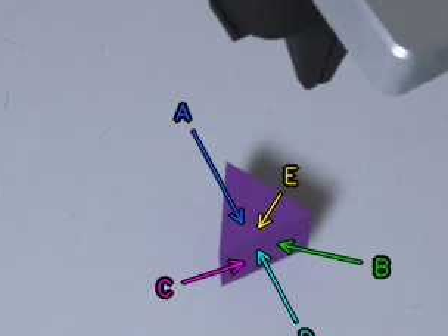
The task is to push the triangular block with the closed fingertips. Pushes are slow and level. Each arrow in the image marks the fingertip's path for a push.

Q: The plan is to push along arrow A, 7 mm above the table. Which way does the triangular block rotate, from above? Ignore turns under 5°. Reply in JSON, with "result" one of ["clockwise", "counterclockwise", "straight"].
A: {"result": "straight"}
